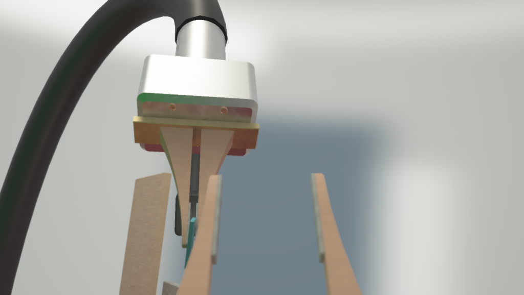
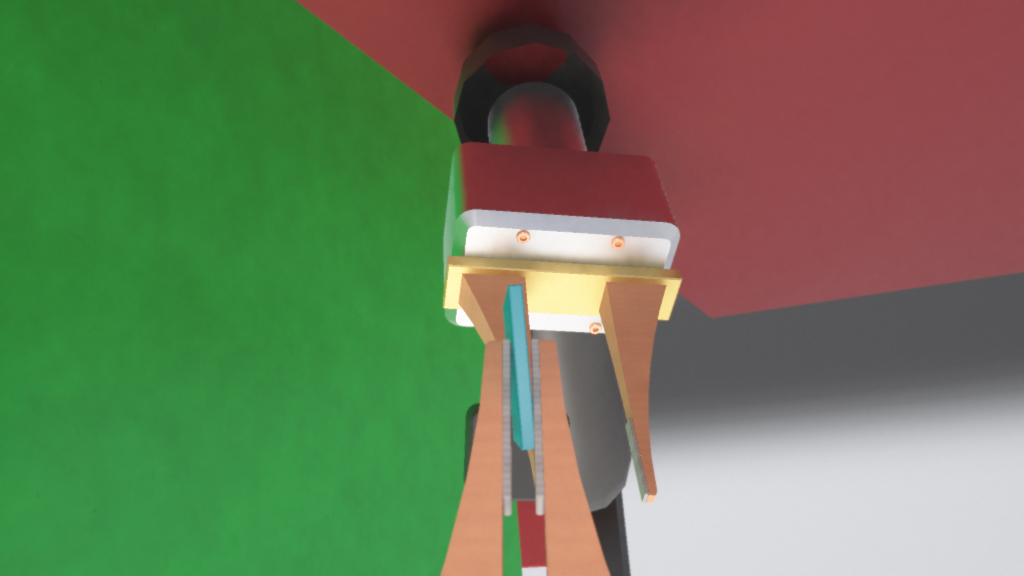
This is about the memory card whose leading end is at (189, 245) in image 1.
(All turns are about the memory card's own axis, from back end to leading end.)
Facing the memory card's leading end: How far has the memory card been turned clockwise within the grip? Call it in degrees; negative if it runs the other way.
4

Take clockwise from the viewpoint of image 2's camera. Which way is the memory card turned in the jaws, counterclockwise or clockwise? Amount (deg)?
4° counterclockwise

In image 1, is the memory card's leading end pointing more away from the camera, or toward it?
Toward

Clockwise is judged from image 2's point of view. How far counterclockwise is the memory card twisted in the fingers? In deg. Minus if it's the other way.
4

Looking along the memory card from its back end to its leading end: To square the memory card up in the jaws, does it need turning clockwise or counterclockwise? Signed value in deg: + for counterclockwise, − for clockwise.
-4
